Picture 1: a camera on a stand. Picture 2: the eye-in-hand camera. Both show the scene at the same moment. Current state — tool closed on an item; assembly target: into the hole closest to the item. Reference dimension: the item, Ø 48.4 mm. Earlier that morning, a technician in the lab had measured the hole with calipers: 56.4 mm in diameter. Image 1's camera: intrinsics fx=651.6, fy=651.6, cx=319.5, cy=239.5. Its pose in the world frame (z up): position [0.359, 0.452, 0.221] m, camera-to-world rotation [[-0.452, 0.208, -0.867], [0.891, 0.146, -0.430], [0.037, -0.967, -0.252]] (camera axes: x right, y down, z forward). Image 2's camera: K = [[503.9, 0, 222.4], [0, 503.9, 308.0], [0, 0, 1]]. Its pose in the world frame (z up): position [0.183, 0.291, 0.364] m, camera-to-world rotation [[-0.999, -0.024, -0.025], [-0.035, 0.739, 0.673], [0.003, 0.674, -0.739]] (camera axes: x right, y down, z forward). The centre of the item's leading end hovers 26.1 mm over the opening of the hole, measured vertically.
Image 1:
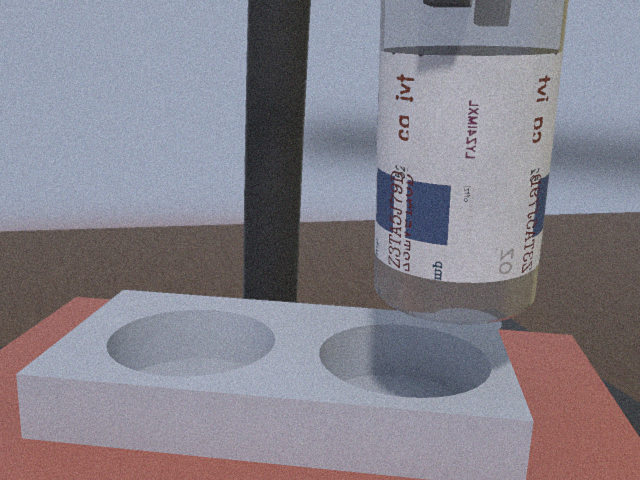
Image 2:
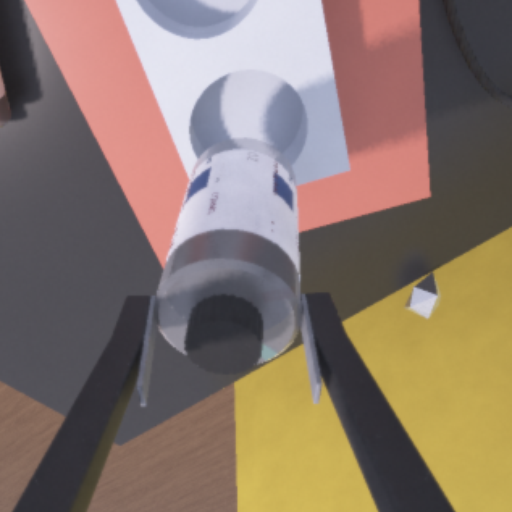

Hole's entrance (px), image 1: (404, 356)
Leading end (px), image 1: (452, 292)
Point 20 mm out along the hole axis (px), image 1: (408, 299)
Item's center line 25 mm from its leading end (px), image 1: (457, 214)
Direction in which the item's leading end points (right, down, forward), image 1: [0.01, 0.94, 0.33]
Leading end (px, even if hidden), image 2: (243, 187)
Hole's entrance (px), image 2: (248, 132)
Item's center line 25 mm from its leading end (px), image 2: (239, 216)
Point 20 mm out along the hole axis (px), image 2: (250, 150)
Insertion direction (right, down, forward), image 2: [0.00, -0.67, 0.74]
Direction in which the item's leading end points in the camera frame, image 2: [0.09, -0.67, 0.74]
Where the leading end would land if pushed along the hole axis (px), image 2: (241, 160)
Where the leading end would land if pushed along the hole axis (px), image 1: (445, 369)
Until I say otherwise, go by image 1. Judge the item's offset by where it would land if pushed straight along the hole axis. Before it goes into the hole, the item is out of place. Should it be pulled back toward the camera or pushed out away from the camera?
Pushed out
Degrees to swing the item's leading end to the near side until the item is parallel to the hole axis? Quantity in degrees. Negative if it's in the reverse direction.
+5.1
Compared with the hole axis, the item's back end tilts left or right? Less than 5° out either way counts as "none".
none
